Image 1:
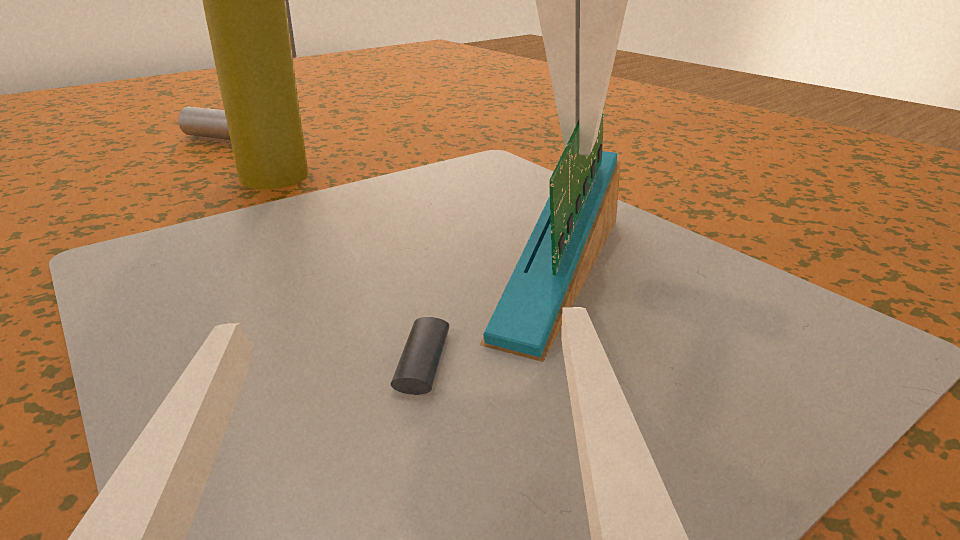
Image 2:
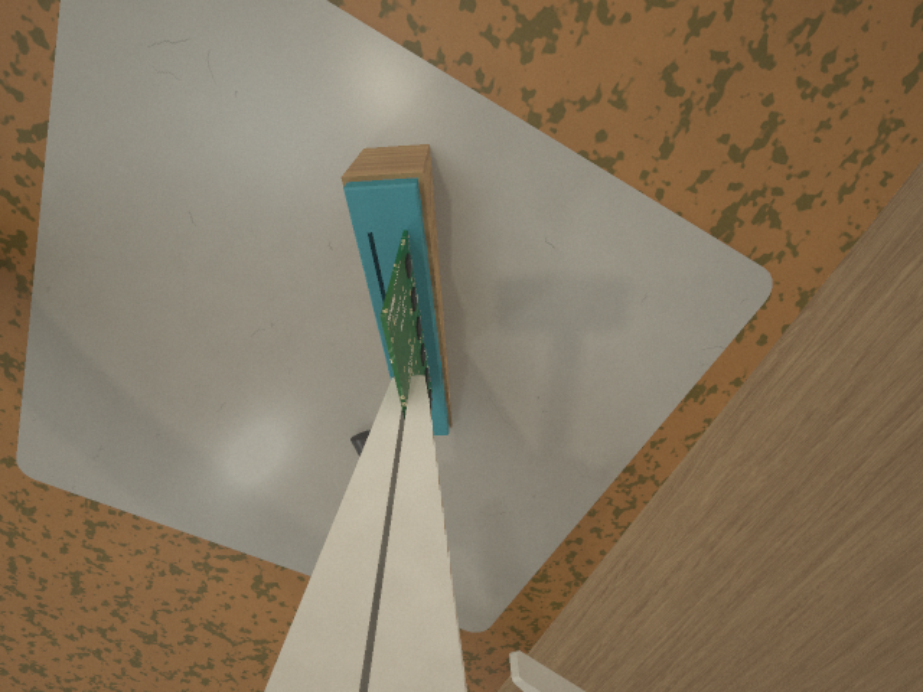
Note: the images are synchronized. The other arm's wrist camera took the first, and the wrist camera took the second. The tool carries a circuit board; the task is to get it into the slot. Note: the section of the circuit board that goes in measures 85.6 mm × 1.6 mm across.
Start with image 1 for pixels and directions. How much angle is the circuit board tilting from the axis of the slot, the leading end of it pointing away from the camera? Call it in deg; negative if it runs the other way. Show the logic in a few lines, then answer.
If it were straight, the circuit board would be seen about 48° from end-on
It's seen about 48° from end-on
Its rear end leans 48 - 48 = 0°
Answer: 0

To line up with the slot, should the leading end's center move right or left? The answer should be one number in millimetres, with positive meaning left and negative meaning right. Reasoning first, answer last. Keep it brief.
Leading end at (579, 215), slot at (552, 213)
Gap along the axis ≈ 1.3 mm
Pushed straight in, it lands at (579, 217)
Its miss has a component of 26.6 px right
Scale that way ≈ 1.98 px/mm
Offset = 26.6 / 1.98 = 13.4 mm
Answer: 13.4

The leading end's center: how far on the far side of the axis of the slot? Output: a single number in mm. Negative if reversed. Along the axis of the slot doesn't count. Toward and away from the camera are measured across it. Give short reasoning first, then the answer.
Image 1: leading end at (579, 215), slot at (552, 213)
Image 2: leading end at (420, 323), slot at (390, 324)
Let g be the gap along the axis, d the offset away from image 1's camera, and s the offset to the right in image 1
s ≈ 13.5 mm
In image 1 it looks -1.3 mm out along the axis: 0.75 g + 0.66 d - 0.02 s = -1.3
In image 2 it looks -3.6 mm out along the axis: 0.61 g - 0.63 d - 0.48 s = -3.6
Solving: g = 1.4 mm, d = -3.2 mm
Answer: -3.2
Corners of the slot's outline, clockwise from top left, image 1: (572, 165), (576, 166), (528, 270), (524, 269)
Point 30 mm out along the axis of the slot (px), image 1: (551, 166)
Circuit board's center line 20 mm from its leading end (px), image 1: (579, 184)
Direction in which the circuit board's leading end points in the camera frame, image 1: [0.11, 0.68, 0.72]
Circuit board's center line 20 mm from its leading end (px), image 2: (416, 352)
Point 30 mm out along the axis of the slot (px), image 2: (379, 370)
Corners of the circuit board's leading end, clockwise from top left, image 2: (404, 235), (408, 235), (432, 387), (428, 387)
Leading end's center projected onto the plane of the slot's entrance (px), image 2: (420, 321)

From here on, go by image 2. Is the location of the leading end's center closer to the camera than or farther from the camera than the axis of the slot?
Closer

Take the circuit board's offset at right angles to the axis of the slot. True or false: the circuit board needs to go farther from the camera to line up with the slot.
True
